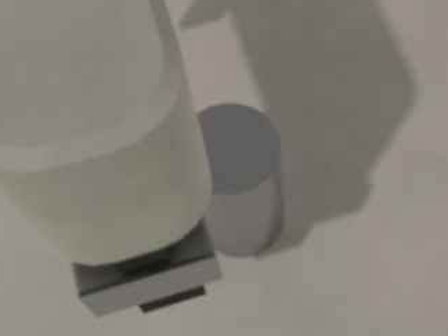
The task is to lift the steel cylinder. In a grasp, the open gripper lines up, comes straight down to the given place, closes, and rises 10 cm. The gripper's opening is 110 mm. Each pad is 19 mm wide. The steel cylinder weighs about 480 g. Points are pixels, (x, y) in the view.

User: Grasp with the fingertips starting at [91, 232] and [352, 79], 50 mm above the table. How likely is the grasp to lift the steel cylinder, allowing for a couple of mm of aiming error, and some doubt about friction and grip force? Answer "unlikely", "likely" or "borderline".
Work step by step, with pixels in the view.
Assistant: Way in: clear.
The fingers overlap it by 9 mm from their tips.
Width at the pads: 36 mm
Once gripped, the pads press on it head-on.
Weight: about 480 g
Center of mass: [235, 186], 3 mm horizontally from the middle of where it's gripped
The pads can hold that.
Answer: likely
